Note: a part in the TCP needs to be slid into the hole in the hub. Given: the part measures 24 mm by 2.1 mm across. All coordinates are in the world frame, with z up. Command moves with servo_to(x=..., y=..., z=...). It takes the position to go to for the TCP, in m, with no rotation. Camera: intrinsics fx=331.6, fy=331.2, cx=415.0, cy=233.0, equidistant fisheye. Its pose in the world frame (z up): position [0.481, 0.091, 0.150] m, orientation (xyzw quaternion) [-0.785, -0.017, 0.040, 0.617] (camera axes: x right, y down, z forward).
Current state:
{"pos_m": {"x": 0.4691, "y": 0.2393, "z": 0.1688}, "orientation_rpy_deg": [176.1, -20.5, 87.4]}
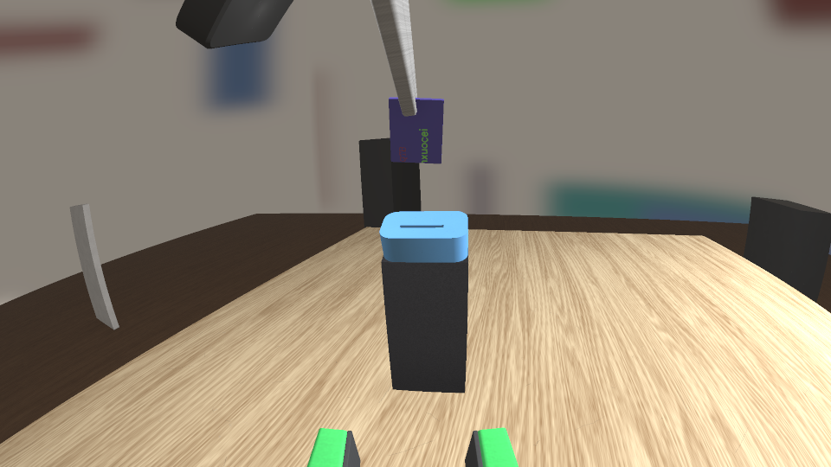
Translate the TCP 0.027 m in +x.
servo_to(x=0.4961, y=0.2393, z=0.1688)
